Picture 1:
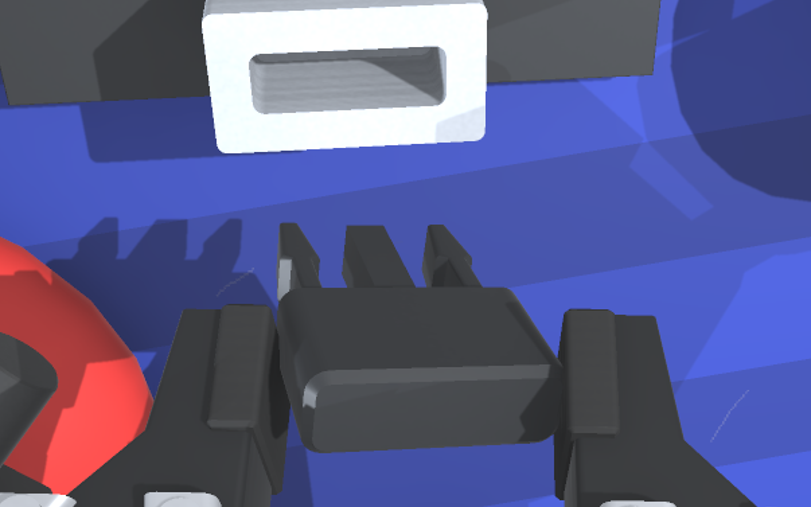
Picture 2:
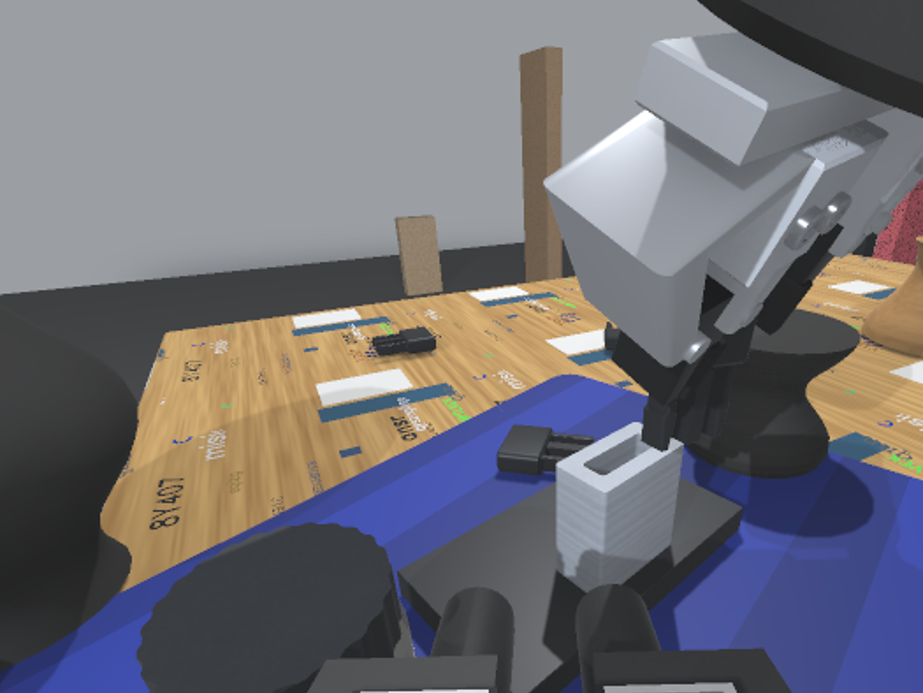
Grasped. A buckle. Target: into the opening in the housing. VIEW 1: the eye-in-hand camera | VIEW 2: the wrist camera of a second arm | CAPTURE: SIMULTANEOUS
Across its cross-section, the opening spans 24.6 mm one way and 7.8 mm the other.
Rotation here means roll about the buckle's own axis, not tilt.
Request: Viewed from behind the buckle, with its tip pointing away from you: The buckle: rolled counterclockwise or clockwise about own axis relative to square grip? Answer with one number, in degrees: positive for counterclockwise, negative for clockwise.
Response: -8.1
